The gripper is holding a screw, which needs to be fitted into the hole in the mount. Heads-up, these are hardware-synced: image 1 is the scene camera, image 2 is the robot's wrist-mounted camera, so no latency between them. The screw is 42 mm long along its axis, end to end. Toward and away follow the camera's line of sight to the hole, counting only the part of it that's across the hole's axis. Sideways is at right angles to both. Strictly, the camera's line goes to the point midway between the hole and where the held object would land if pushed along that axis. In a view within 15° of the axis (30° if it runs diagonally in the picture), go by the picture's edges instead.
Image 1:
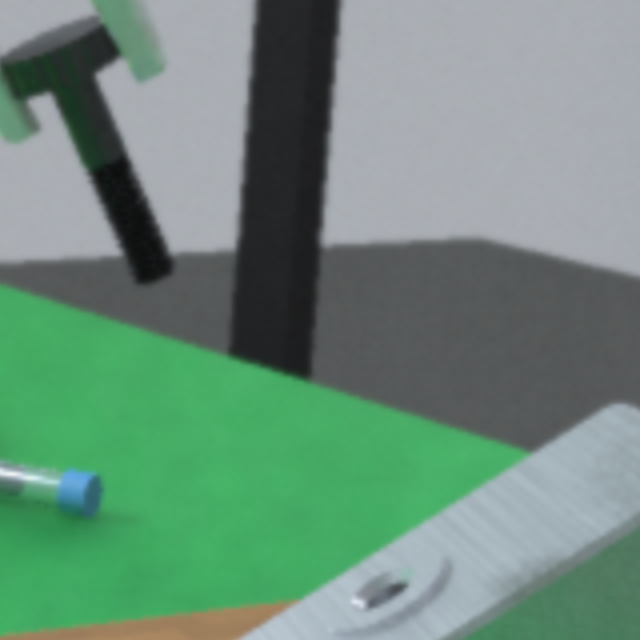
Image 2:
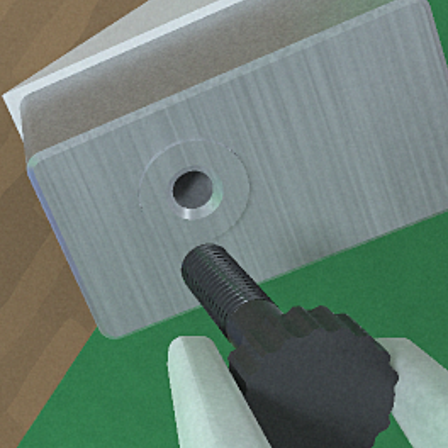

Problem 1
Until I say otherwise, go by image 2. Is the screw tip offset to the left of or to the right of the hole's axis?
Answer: left
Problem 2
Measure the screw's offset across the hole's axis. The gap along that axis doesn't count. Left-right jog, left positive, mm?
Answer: -3.9 mm
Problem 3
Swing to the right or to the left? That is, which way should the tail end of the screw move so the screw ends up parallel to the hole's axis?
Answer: left
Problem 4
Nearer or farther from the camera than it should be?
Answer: nearer
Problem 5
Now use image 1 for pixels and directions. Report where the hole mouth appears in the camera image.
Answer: (382, 588)
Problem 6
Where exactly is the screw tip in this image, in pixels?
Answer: (156, 276)
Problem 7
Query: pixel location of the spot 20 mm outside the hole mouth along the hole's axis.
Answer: (325, 491)
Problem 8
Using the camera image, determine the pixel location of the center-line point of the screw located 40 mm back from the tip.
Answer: (59, 51)
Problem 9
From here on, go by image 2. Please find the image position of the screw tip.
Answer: (205, 267)
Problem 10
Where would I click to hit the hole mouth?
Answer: (194, 192)
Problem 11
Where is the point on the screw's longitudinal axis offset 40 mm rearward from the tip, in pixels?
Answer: (311, 394)
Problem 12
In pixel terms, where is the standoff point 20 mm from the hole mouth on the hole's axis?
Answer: (213, 229)
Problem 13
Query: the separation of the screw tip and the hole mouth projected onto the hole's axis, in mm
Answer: 62.1 mm
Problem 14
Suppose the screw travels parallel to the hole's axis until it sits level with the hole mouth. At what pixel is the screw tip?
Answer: (147, 140)
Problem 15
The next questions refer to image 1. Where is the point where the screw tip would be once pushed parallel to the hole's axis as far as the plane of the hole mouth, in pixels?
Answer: (335, 579)
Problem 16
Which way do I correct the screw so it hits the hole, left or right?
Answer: right
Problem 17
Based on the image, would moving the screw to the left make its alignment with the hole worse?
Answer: Yes
